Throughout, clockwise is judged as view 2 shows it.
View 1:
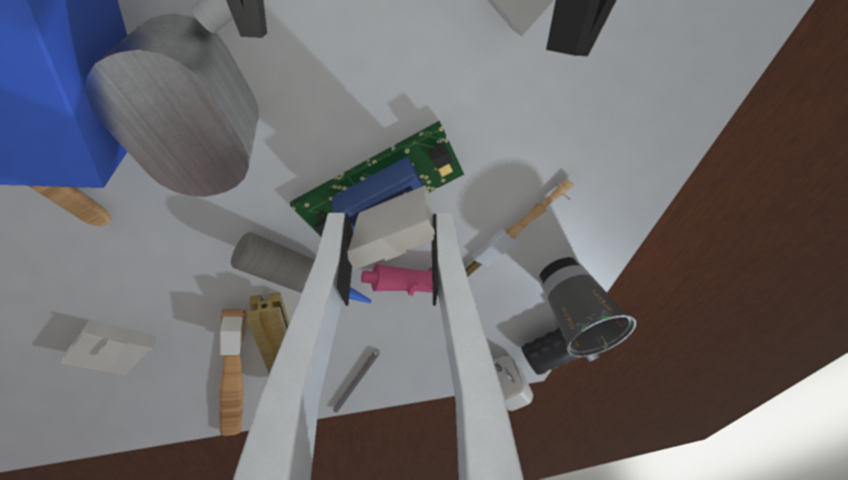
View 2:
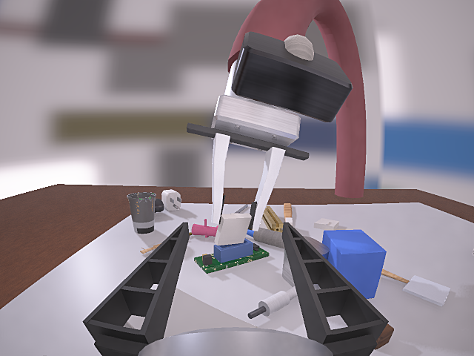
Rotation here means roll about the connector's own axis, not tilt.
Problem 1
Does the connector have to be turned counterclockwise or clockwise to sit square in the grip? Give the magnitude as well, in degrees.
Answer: Clockwise, 24 deg
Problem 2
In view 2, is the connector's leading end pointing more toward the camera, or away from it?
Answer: Away
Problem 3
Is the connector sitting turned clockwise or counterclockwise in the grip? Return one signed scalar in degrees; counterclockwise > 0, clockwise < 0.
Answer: 24
